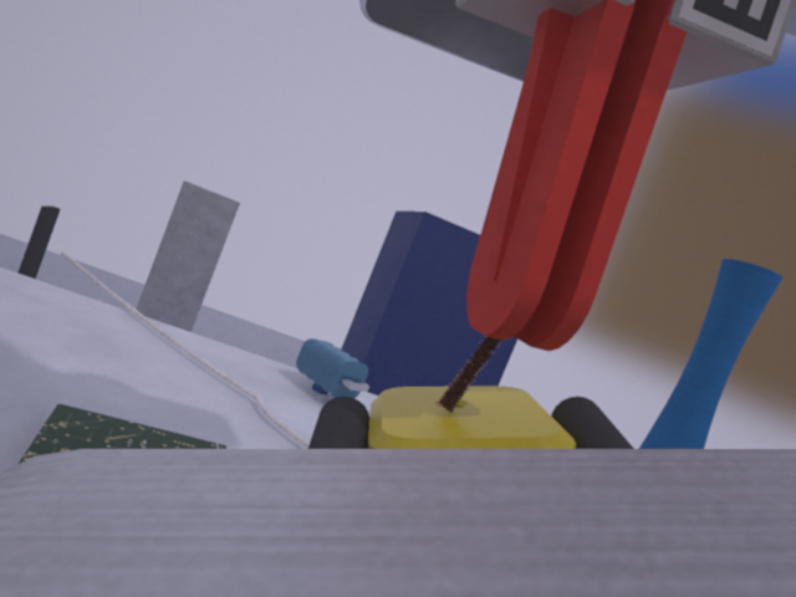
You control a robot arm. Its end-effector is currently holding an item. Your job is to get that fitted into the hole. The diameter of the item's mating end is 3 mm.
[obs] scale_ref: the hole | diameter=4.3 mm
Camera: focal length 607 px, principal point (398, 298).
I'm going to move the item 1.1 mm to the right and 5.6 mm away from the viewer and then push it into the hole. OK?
Not yet. Swing the item's tail end 35° to the left and 6° toward the viewer, pivoting on its leading end. Then make that move, and slide it straight in.
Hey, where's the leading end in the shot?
(444, 407)
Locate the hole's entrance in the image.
(451, 403)
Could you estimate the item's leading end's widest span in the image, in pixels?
19 px
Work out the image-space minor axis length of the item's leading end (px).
3 px
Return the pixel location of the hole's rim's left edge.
(438, 403)
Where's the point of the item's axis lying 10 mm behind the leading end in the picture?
(481, 354)
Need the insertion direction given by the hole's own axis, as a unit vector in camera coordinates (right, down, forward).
[0.00, 1.00, 0.09]
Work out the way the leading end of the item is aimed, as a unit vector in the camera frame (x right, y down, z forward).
[-0.57, 0.82, 0.04]
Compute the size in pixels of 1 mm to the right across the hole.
6.1
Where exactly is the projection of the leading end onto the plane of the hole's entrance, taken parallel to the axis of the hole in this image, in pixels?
(444, 412)
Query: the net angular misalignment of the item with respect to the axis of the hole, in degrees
35°
